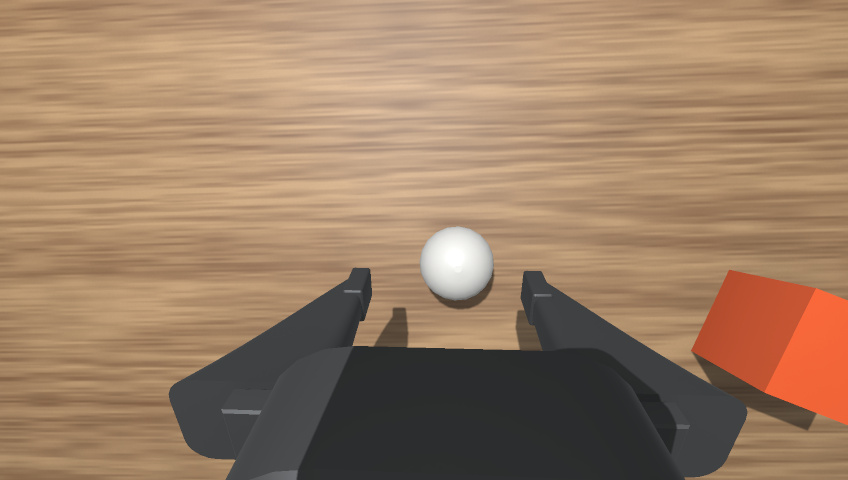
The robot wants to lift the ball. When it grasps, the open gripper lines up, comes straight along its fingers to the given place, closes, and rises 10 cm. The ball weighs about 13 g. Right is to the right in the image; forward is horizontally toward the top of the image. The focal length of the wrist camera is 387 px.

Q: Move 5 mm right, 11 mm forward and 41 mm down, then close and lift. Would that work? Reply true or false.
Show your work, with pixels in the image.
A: Open fingertips: (398, 241) and (514, 243)
Their height above the table: 27 mm
Way in: clear.
The fingers overlap it by 9 mm from their tips.
They meet a corner or a slope.
That's too steep for friction to hold.
Answer: false

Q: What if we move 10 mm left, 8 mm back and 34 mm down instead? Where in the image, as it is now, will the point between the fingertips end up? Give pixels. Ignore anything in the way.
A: (421, 287)

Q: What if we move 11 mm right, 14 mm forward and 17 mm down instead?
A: (474, 239)

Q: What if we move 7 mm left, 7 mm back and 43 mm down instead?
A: (429, 279)

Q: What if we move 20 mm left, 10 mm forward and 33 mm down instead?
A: (397, 246)

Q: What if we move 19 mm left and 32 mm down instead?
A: (400, 268)

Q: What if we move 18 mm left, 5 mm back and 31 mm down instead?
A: (402, 281)

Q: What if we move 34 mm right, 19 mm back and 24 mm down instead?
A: (528, 319)
